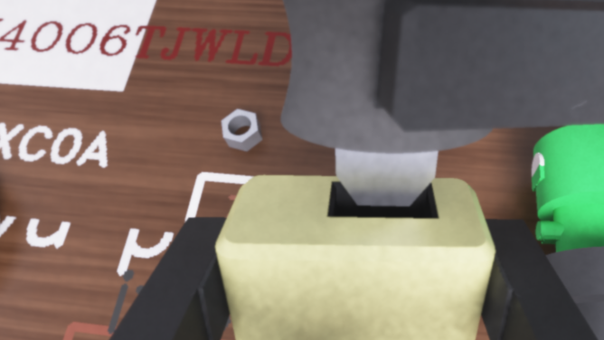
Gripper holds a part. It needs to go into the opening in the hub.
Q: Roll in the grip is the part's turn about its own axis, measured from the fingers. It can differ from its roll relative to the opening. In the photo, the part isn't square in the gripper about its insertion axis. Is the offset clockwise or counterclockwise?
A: Clockwise
